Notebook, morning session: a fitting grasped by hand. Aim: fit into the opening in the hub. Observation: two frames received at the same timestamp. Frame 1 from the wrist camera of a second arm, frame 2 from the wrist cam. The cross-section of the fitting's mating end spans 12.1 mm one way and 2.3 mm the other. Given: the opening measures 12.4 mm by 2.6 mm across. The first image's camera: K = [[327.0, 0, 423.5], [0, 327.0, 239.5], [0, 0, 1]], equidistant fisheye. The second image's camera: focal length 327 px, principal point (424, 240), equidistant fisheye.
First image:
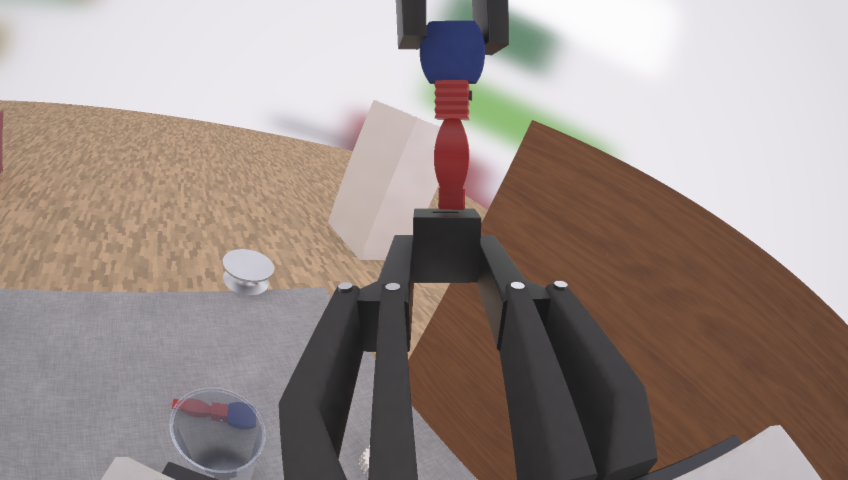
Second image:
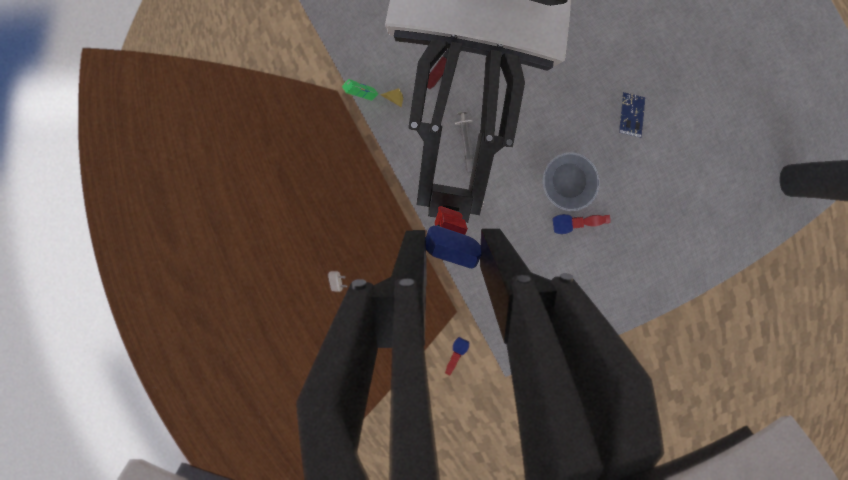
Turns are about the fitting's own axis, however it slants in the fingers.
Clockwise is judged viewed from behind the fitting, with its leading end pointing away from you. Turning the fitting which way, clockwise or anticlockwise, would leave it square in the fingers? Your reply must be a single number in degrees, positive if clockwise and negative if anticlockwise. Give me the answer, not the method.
-20
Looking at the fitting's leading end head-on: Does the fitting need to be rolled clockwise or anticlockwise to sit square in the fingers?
Clockwise
